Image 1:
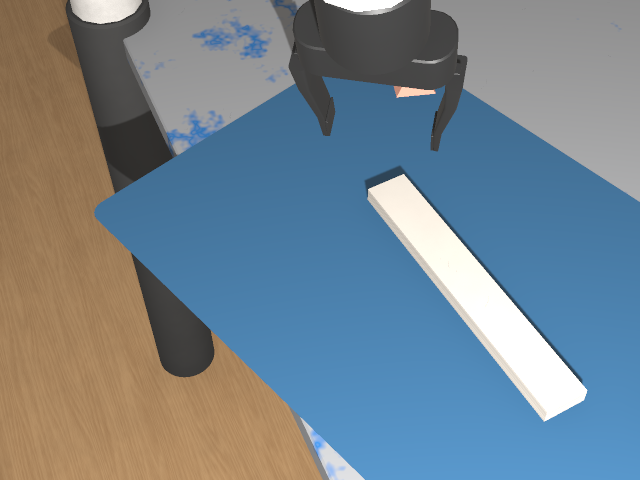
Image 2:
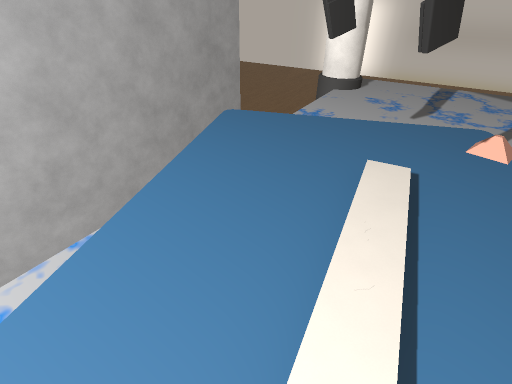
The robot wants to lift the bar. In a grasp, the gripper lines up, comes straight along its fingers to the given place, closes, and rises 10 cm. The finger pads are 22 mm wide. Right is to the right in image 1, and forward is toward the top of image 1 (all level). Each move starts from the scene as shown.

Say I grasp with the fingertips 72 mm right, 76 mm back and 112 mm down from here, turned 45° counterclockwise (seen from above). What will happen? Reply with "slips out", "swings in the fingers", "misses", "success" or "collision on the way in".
success

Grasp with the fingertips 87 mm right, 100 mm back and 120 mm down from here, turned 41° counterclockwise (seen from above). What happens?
A finger hits the table on the way in.

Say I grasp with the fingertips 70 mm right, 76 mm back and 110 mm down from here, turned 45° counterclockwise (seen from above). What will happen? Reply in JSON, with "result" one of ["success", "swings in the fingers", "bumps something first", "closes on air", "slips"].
{"result": "success"}

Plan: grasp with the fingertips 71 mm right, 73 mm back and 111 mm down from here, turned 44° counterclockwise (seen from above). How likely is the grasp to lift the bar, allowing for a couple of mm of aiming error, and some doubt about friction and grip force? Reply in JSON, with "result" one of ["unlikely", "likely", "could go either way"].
{"result": "likely"}

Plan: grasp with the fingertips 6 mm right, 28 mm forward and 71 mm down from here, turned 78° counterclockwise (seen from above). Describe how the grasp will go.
The fingers miss it, and close on air.

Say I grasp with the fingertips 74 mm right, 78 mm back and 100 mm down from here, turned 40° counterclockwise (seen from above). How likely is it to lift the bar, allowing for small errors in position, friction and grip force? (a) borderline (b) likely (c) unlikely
a

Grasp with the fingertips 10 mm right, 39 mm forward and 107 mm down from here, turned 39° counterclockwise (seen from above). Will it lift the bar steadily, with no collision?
Yes.

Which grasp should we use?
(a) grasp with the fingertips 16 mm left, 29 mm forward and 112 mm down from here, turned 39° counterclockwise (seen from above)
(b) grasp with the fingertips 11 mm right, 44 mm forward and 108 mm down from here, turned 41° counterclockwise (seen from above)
(b)

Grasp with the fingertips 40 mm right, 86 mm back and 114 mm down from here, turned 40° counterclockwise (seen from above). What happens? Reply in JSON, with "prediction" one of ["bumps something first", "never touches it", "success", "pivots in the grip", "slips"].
{"prediction": "bumps something first"}
